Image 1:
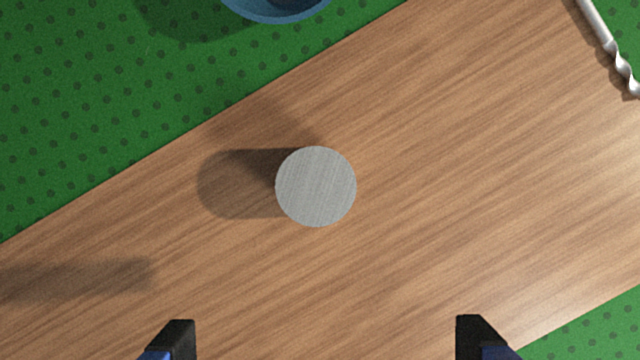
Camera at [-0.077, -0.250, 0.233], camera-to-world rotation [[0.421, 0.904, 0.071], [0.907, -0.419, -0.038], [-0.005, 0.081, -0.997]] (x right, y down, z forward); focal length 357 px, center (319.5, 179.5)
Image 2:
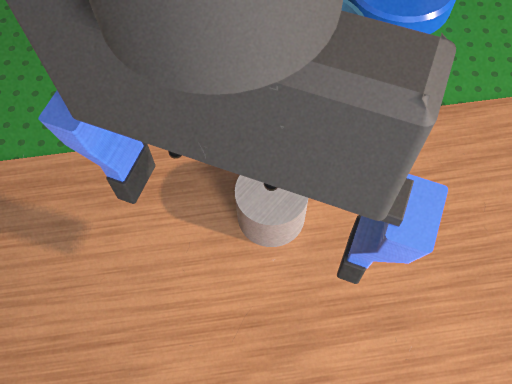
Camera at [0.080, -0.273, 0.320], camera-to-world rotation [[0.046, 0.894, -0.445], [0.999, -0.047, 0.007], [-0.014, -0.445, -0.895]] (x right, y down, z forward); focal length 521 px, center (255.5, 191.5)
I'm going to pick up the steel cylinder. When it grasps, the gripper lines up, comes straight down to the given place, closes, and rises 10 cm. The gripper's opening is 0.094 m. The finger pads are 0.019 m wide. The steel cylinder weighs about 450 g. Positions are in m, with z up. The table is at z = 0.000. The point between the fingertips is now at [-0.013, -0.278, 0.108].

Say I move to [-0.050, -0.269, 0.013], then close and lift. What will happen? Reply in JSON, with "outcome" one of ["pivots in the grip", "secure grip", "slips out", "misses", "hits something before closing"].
{"outcome": "secure grip"}

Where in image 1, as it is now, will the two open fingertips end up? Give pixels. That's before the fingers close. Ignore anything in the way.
[236, 206] and [387, 203]

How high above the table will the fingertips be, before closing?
0.013 m

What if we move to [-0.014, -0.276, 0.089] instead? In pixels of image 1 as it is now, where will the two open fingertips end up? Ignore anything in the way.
[216, 318] and [440, 314]

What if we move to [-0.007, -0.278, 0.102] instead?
[209, 352] and [454, 348]

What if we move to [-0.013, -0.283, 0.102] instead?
[190, 343] and [435, 339]
